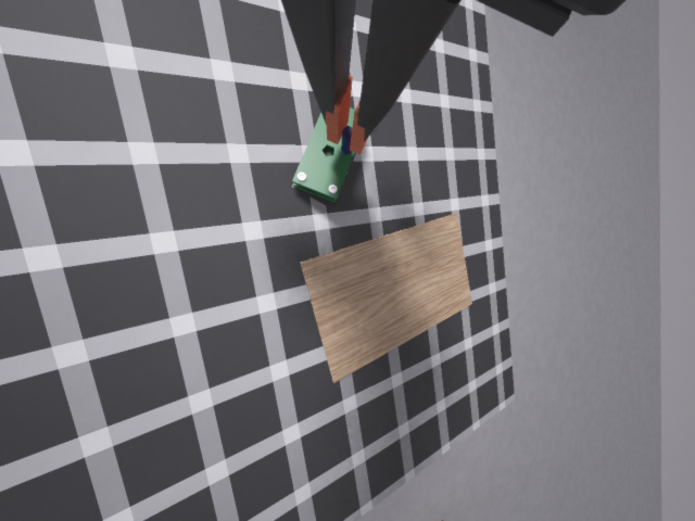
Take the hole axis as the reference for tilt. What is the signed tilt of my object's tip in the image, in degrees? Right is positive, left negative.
4°
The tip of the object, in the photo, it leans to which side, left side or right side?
right
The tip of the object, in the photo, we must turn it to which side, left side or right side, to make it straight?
left
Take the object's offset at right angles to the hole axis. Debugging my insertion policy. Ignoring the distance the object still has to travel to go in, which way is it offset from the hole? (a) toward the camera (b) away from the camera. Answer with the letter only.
b
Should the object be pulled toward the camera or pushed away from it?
pulled
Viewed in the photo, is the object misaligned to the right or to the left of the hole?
Right
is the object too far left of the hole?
no
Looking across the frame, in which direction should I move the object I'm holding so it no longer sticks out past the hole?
To the left.
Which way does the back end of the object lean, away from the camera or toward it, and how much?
Toward the camera, 4 degrees.
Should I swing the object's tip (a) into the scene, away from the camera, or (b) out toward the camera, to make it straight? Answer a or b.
b
